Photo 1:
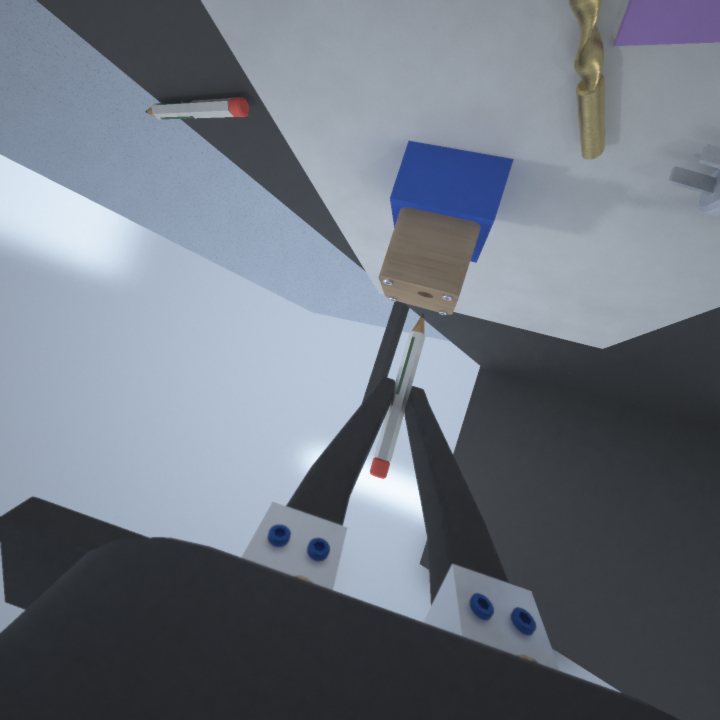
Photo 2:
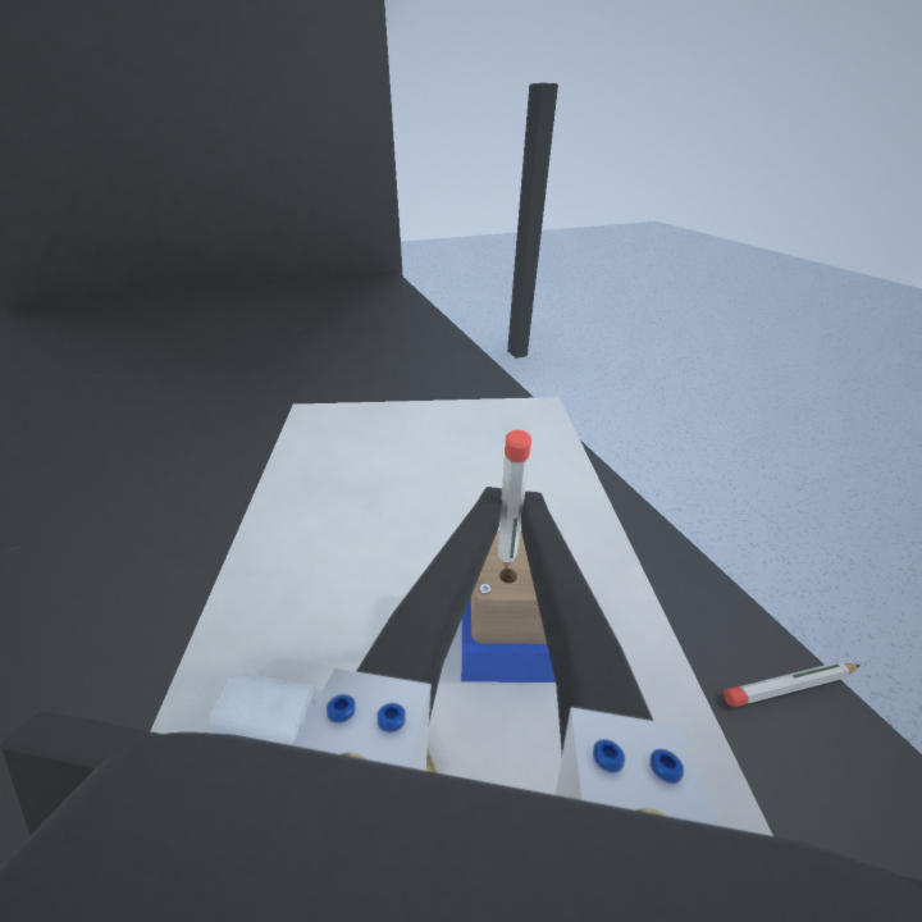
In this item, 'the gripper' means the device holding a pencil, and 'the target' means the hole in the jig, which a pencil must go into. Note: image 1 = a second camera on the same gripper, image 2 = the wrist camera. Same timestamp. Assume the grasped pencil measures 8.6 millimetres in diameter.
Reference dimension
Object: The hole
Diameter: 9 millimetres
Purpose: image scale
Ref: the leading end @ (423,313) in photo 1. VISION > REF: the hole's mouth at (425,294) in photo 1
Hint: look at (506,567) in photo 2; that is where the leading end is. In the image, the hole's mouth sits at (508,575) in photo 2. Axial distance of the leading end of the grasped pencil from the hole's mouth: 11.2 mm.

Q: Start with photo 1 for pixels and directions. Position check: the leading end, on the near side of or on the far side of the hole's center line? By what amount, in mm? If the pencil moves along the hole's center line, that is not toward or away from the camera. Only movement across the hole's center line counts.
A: 4.0 mm to the near side

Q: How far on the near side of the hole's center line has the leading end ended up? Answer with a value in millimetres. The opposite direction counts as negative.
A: 4.0

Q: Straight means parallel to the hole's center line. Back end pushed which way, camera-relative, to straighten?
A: Away from the camera.

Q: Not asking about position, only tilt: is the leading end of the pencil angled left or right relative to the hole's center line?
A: Left

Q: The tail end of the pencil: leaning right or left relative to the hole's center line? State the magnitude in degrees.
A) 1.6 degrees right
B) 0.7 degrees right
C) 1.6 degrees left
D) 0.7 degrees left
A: A

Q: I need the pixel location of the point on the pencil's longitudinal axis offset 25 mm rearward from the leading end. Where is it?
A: (410,357)

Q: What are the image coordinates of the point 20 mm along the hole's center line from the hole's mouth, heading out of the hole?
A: (414,329)

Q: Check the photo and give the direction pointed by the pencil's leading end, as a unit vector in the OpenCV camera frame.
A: [0.29, -0.93, 0.21]

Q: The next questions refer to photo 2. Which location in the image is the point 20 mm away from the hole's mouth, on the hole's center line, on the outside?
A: (511,548)

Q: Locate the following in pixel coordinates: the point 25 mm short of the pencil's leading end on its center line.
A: (508,538)

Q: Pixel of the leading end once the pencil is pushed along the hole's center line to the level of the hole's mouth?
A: (504,582)

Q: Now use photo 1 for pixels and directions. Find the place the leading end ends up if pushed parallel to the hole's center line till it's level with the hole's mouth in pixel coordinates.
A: (429,293)

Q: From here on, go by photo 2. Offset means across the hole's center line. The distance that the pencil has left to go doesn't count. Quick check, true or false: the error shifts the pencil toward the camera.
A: True

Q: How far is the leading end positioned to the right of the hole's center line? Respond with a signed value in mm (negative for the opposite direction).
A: -1.5
